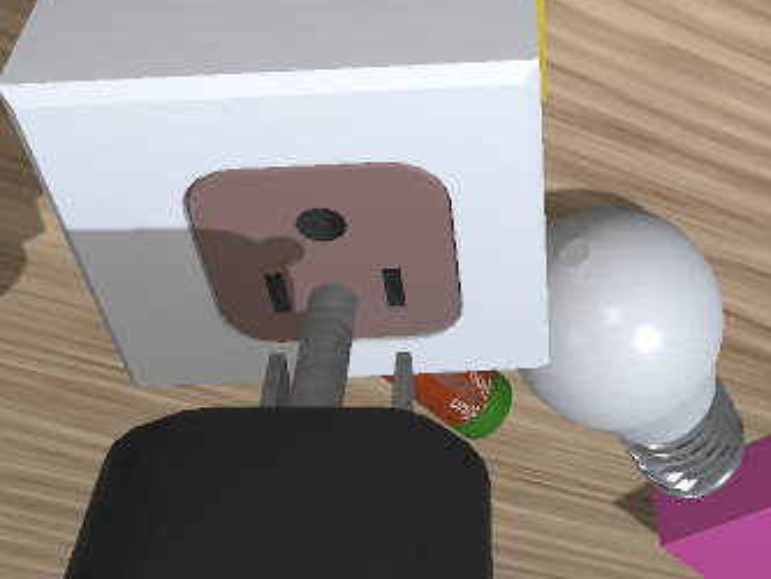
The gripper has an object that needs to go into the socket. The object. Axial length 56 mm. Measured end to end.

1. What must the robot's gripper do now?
Swing the object's tail end 2 degrees right and 5 degrees away from the camera, pivoting on its tip. Turn it 2 degrees counterclockwise, as seen from its tail end. Shift the object 1.9 mm left and 0.5 mm away from the camera. Then slide it straight in.
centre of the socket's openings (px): (329, 261)
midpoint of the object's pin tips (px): (339, 336)
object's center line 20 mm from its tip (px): (309, 524)
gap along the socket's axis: 9.7 mm
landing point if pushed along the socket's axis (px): (347, 259)
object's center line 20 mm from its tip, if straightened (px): (317, 534)
